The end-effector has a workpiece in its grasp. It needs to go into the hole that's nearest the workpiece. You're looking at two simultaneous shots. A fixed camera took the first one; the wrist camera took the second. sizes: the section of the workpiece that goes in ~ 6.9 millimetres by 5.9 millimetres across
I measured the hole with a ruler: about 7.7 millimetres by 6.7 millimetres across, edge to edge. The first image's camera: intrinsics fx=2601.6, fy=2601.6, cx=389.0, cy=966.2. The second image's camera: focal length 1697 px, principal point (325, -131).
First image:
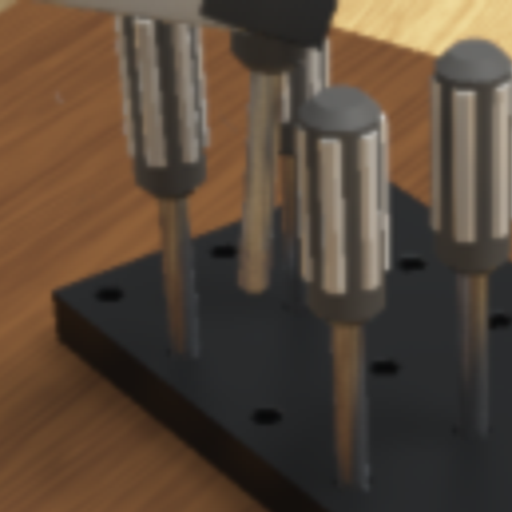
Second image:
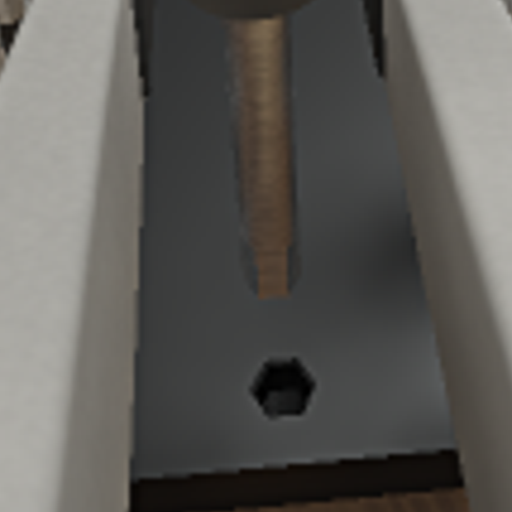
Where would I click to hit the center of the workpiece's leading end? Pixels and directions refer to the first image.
(253, 287)
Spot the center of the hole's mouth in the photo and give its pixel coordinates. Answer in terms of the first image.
(266, 414)
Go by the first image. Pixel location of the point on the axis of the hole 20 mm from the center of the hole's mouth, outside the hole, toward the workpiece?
(261, 337)
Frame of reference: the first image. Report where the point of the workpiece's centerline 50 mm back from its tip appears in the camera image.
(268, 62)
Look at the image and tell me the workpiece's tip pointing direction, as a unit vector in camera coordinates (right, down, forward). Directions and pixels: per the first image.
[-0.09, 0.75, 0.65]
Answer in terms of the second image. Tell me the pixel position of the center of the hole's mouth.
(283, 387)
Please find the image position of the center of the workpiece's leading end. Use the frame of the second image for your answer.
(272, 278)
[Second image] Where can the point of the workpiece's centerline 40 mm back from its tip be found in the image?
(258, 48)
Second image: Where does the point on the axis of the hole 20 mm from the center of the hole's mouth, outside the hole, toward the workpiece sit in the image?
(277, 318)
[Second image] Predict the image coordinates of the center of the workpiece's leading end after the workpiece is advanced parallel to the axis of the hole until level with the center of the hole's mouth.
(282, 395)
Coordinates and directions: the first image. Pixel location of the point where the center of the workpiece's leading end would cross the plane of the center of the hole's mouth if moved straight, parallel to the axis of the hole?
(261, 415)
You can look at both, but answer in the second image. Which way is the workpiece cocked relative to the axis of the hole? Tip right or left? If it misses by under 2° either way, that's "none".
none
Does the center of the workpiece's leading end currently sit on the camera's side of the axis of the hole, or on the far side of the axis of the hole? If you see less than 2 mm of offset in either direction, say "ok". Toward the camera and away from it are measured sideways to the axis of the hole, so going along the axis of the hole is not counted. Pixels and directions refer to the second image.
ok
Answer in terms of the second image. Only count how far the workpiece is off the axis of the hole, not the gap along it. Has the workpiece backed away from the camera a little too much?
No
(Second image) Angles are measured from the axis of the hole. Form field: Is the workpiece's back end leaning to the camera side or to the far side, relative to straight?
The back end leans 7° to the far side.
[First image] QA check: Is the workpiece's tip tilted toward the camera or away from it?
The tip is tilted 3° toward the camera.
